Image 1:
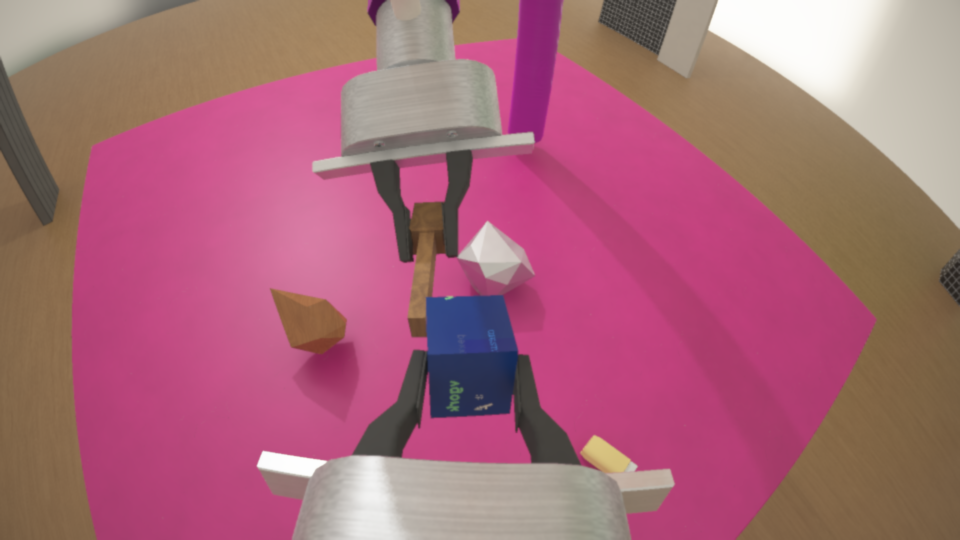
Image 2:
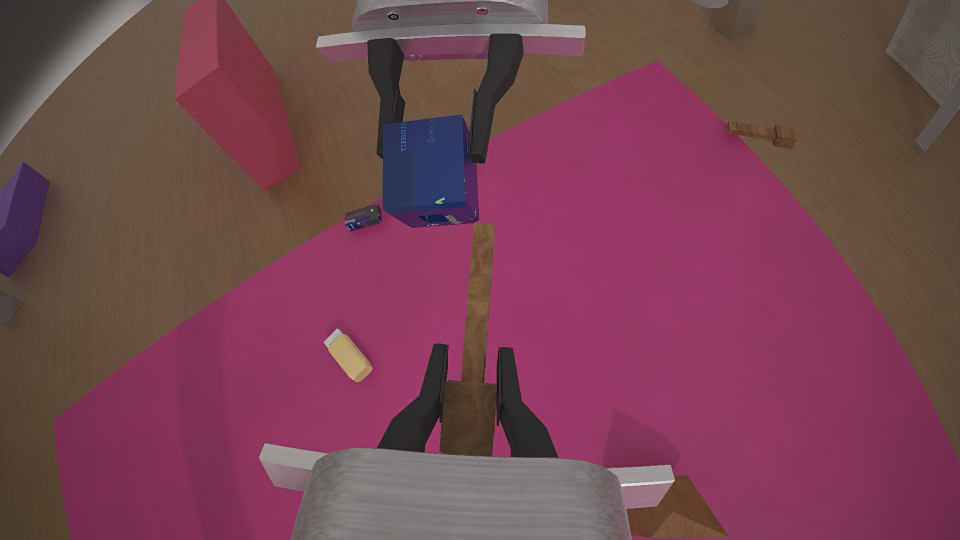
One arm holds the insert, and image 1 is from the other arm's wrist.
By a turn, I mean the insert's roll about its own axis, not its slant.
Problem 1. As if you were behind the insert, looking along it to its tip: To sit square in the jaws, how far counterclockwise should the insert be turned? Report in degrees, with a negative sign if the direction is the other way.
-4
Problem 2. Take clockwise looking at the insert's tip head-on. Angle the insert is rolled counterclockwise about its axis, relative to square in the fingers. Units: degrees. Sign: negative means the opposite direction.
-4
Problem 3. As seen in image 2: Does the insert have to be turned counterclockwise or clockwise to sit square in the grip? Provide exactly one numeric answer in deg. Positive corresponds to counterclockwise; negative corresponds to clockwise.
-4
